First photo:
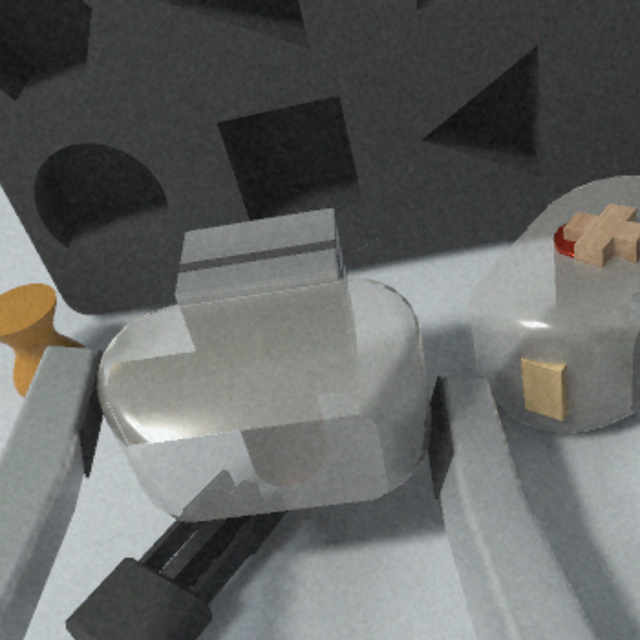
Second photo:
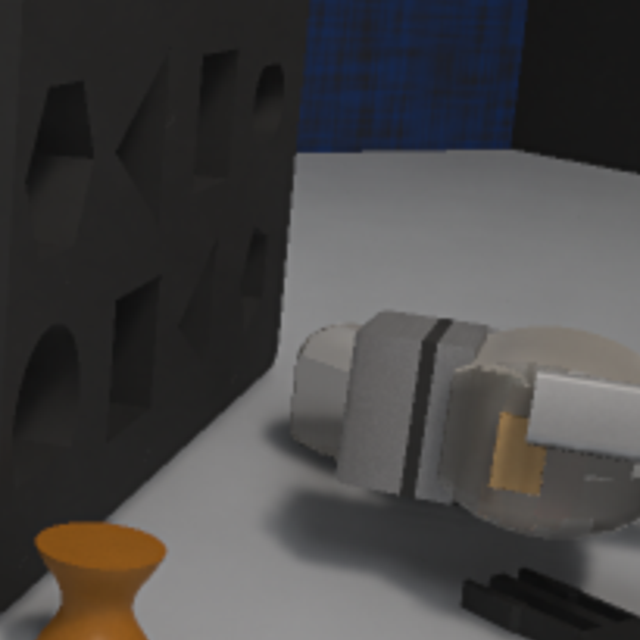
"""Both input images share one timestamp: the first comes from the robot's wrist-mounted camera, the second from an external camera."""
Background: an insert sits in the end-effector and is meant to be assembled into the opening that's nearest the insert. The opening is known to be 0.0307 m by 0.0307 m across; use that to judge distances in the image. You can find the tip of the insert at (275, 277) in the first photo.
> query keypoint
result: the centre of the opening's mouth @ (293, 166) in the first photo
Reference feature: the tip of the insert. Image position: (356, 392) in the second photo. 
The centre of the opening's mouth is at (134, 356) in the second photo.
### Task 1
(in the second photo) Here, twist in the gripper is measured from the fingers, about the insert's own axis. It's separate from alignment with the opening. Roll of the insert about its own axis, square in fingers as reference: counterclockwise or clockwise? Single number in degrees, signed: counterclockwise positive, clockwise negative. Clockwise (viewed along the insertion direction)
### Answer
17
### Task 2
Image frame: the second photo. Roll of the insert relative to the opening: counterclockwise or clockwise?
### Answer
Clockwise
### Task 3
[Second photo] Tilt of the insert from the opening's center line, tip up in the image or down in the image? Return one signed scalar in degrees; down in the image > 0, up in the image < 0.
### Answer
-1
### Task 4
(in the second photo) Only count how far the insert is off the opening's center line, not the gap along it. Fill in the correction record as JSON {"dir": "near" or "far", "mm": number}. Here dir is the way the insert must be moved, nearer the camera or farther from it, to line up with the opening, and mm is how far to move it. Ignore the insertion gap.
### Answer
{"dir": "far", "mm": 2}
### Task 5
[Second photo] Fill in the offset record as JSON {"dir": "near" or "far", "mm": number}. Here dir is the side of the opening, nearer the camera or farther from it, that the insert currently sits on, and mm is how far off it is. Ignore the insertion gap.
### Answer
{"dir": "near", "mm": 2}
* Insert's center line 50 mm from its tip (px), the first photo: (268, 447)
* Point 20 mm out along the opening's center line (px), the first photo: (289, 207)
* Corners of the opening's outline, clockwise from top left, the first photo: (216, 122), (339, 95), (364, 207), (252, 229)
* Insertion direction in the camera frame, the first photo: [0.01, -0.71, 0.70]
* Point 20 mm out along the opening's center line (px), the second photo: (225, 370)
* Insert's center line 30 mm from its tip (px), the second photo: (511, 418)
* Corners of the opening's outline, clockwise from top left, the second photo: (115, 300), (160, 275), (150, 408), (106, 443)
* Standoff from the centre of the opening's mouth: 48 mm
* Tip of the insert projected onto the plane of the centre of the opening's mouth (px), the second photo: (131, 359)
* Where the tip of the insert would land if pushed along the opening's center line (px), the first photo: (285, 168)
